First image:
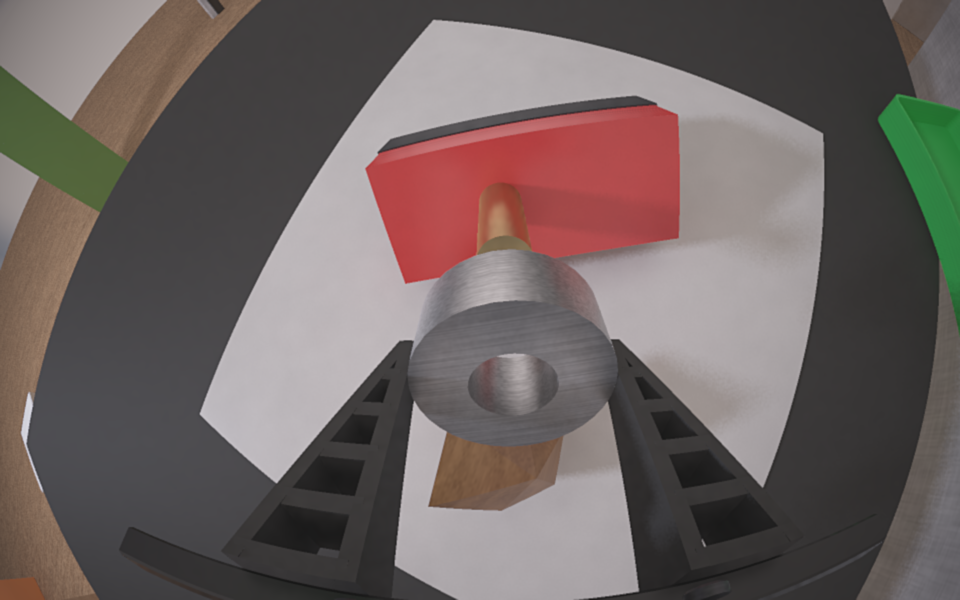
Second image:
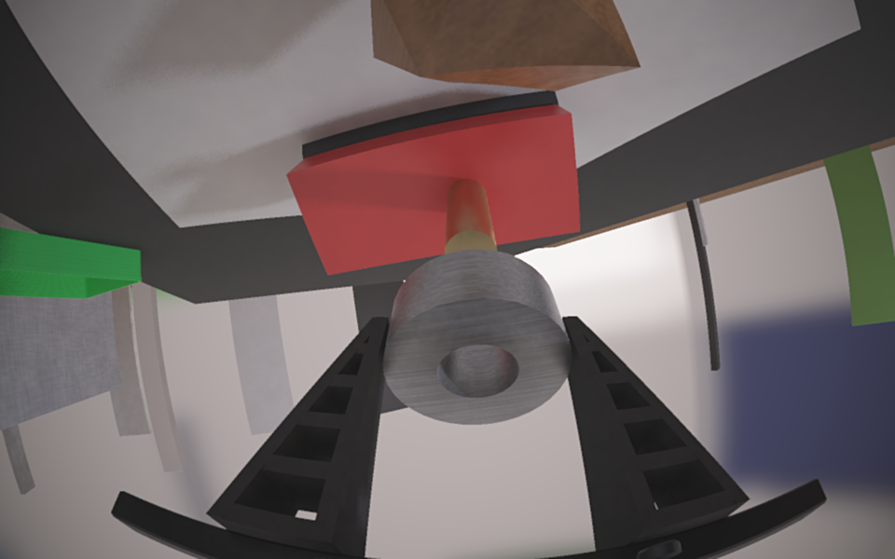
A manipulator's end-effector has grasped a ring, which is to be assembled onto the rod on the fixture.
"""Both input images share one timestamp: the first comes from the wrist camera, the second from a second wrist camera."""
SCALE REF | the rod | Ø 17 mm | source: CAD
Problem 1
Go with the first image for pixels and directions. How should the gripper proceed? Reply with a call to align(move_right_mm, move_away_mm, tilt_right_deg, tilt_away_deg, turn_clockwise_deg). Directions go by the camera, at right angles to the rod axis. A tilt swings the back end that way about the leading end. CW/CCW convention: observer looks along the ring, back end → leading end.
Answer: align(-0.1, 0.2, 0, 0, 0)
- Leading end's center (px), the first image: (510, 329)
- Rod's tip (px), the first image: (505, 261)
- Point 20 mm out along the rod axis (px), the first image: (507, 300)
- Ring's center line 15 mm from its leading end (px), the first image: (512, 376)
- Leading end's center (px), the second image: (474, 319)
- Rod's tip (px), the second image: (470, 253)
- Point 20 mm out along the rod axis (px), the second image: (473, 290)
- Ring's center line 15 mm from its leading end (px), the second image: (477, 363)
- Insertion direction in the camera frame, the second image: [0.02, -0.57, 0.82]
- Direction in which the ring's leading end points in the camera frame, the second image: [0.01, -0.57, 0.82]
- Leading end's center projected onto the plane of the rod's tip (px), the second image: (470, 254)
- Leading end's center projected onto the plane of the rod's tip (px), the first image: (505, 260)
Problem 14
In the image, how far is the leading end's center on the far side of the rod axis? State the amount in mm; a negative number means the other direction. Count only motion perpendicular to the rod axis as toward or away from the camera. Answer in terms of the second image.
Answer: 0
